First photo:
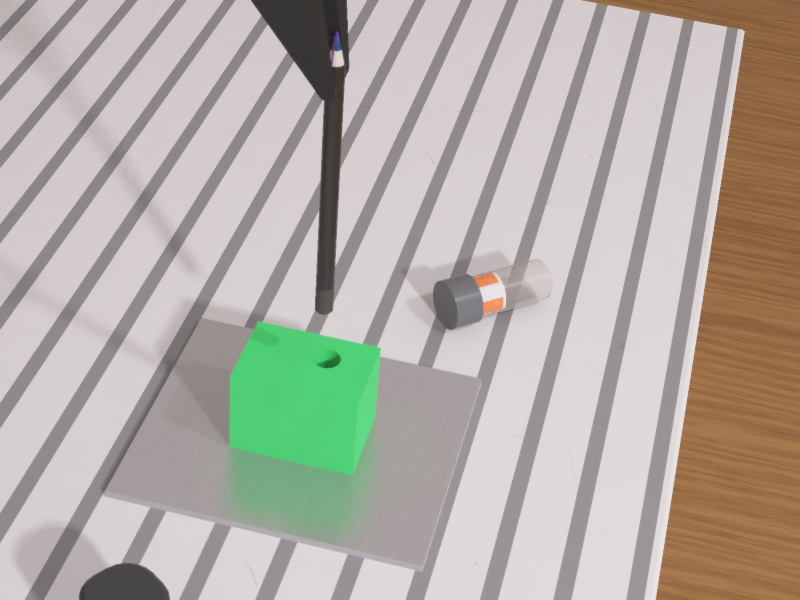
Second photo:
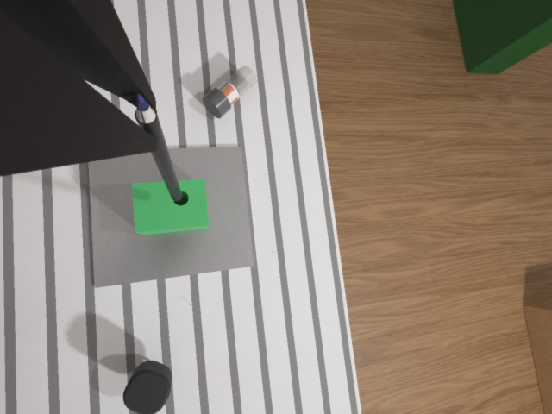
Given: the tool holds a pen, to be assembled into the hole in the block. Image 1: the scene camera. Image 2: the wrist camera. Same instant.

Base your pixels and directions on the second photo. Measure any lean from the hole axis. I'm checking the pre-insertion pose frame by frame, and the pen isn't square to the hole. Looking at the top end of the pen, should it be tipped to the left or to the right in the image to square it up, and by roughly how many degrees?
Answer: To the right, about 2°
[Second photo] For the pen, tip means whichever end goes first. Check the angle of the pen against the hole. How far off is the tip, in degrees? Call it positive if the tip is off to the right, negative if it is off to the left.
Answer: +2°
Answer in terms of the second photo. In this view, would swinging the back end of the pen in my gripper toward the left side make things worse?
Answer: Yes
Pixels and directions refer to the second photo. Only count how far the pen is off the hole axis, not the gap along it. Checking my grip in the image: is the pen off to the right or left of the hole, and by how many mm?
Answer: Left, 1 mm
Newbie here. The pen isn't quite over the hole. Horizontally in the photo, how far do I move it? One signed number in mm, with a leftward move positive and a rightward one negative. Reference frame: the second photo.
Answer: -1 mm
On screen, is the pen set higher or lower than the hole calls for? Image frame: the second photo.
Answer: lower
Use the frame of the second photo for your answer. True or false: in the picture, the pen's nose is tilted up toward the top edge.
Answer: False
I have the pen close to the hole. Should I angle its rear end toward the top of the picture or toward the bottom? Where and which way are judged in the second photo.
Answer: Bottom
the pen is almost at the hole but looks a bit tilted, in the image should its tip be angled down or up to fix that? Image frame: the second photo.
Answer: its tip should be angled up.
